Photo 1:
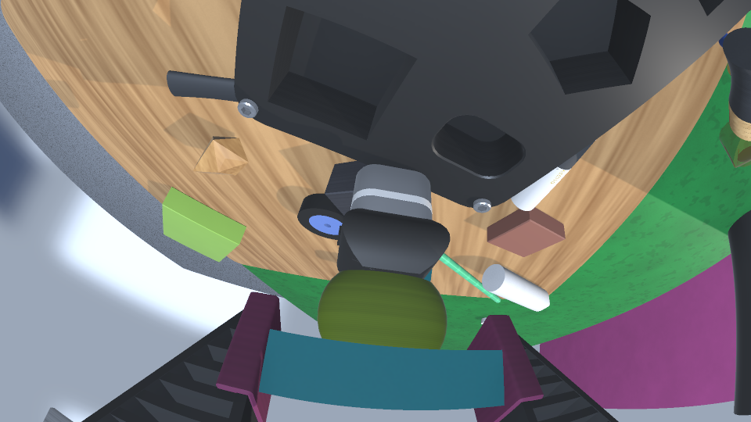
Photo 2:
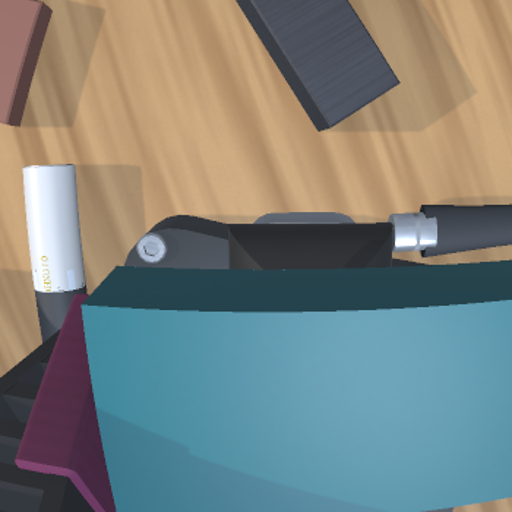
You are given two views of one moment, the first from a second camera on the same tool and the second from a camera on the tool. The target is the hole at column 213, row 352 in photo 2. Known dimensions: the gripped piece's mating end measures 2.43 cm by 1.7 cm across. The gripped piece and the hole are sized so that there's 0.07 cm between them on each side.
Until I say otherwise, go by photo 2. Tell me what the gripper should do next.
Tilt the gripped piece's rear end 7° right and 6° towards the camera, pivoting on its tip. Twist it 14° clockwise, as seen from its rear end. Shift the gripped piece 25 mm left and 19 mm away from the camera. Then slide it straight in.
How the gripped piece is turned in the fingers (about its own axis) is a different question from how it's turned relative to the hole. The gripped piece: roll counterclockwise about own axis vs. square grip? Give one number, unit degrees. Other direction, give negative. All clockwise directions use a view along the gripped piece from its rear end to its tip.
0
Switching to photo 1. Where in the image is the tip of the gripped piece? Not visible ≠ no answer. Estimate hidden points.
(392, 184)
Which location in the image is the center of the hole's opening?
(479, 150)
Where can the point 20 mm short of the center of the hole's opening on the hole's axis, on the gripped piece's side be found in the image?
(480, 209)
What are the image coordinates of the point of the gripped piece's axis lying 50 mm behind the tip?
(382, 338)
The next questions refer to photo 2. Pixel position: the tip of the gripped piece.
(304, 249)
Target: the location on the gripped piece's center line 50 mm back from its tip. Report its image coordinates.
(321, 355)
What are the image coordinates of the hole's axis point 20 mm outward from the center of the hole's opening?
(212, 387)
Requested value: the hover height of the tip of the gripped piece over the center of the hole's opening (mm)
2 mm
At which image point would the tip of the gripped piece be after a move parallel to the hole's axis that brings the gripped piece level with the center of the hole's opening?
(302, 247)
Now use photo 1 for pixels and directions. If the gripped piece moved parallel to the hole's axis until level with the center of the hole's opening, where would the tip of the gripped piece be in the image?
(393, 179)
